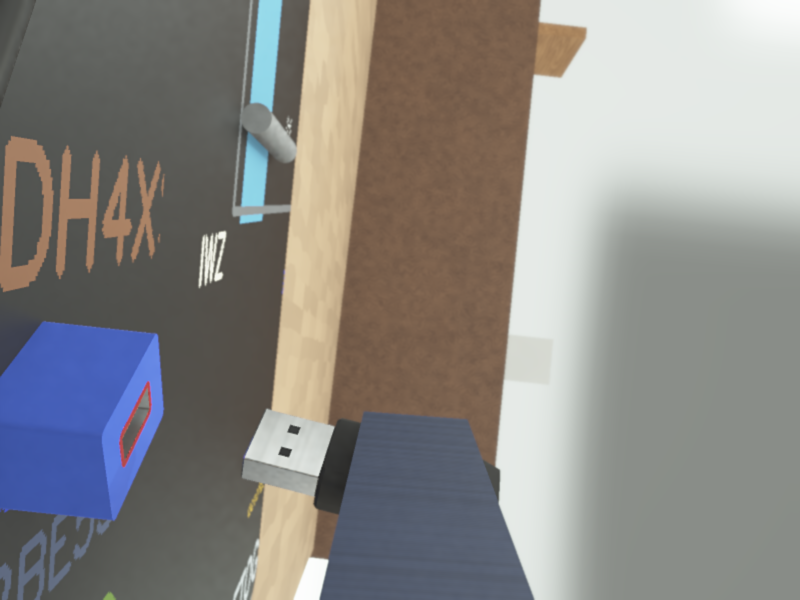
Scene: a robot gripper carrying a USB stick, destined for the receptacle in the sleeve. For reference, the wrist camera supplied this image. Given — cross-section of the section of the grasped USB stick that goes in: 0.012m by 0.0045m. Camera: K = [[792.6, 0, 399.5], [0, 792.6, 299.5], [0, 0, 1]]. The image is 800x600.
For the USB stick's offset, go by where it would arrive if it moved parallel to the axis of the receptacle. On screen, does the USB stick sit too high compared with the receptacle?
No

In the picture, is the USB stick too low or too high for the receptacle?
It's too low in the picture.

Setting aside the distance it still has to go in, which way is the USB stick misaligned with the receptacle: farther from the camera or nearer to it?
Farther

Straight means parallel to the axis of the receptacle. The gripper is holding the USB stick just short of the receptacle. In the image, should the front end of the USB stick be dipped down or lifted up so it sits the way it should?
down

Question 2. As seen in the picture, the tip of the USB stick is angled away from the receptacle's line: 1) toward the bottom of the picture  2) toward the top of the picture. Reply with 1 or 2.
2
